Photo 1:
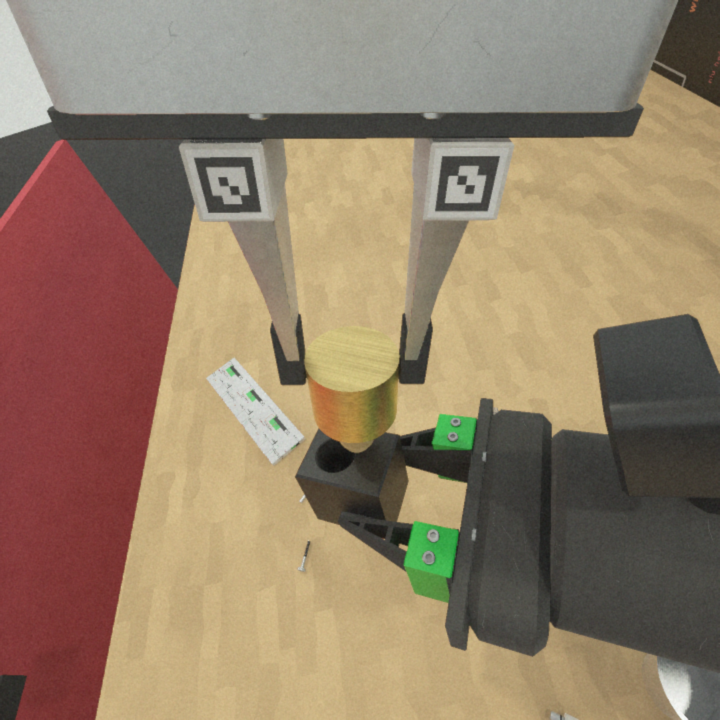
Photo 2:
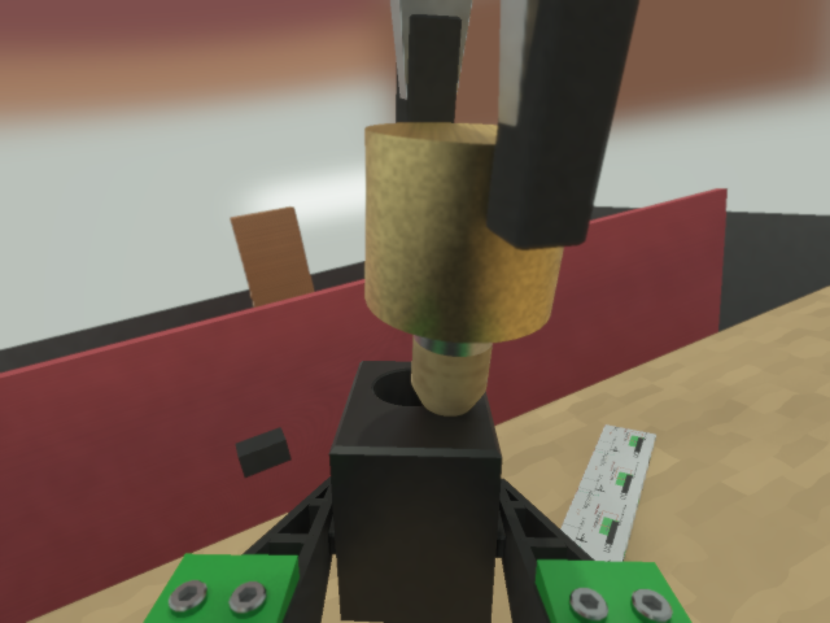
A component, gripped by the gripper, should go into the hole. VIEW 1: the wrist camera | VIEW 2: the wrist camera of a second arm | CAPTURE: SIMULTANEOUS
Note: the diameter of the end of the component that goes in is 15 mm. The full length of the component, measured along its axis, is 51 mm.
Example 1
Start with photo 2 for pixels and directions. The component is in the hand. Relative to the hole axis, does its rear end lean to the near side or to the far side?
Near side
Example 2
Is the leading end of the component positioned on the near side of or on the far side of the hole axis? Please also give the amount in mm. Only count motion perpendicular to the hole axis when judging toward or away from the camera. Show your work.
Photo 2: tip at [446, 399], hole at [411, 385]
Photo 1: tip at [357, 442], hole at [335, 454]
Let g be the gap along the axis, d the offset away from photo 2's camera, and s the offset to the right in photo 2
s ≈ 7.4 mm
In photo 2 it looks -2.8 mm out along the axis: 0.89 g + 0.46 d - 0.02 s = -2.8
In photo 1 it looks 10.5 mm across the axis (right is positive): -0.76 d + 0.65 s = 10.5
Solving: g = 0.9 mm, d = -7.5 mm
Answer: Near side, 7.5 mm
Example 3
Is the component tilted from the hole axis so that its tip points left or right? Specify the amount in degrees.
Left, 3°
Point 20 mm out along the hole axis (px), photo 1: [324, 426]
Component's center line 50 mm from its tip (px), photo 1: [351, 358]
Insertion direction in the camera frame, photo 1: [0.18, 0.72, 0.67]
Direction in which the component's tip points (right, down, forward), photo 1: [0.03, 0.73, 0.68]
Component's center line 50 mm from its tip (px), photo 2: [471, 138]
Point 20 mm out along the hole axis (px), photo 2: [411, 298]
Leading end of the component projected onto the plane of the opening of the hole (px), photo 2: [446, 403]
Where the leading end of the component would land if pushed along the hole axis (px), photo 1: [357, 443]
